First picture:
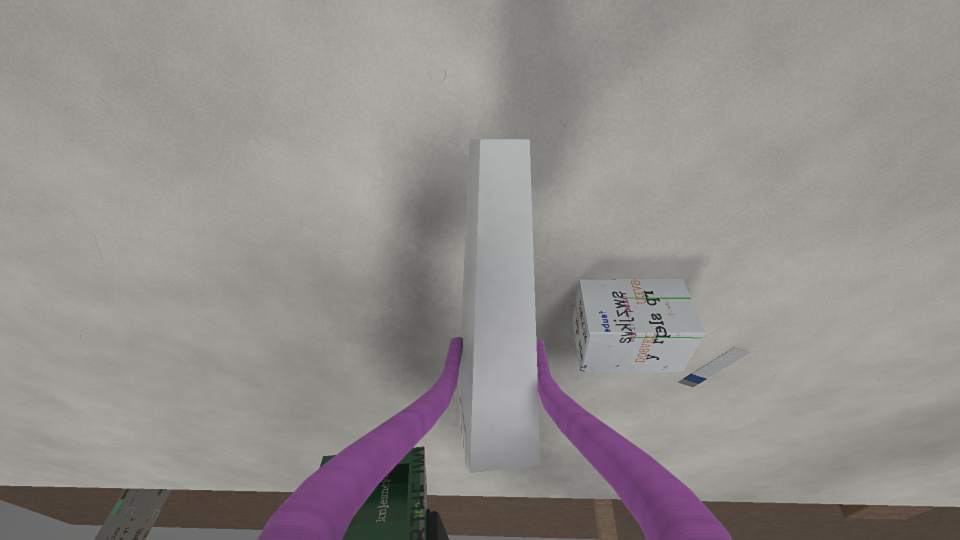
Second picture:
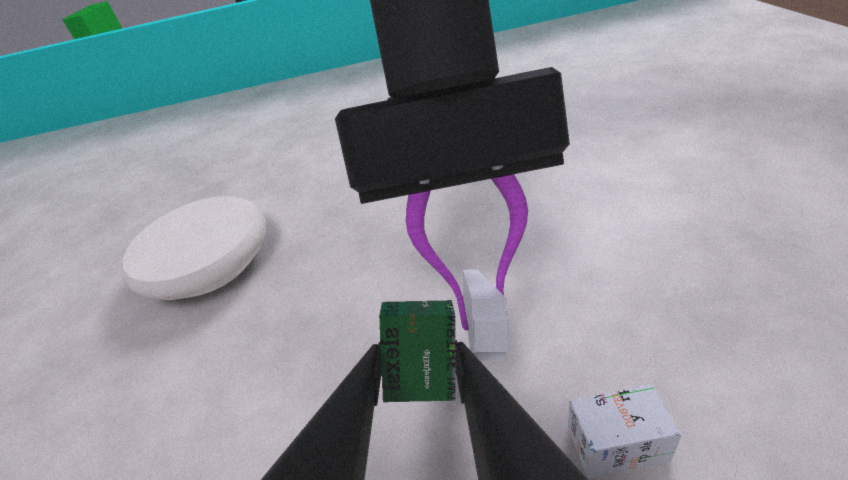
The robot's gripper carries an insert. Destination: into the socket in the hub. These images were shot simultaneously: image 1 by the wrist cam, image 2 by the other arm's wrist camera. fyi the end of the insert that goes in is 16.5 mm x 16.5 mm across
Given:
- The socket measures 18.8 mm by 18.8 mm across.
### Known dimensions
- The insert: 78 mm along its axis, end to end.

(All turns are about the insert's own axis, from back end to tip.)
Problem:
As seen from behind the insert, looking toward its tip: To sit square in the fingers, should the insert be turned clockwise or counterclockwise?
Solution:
clockwise
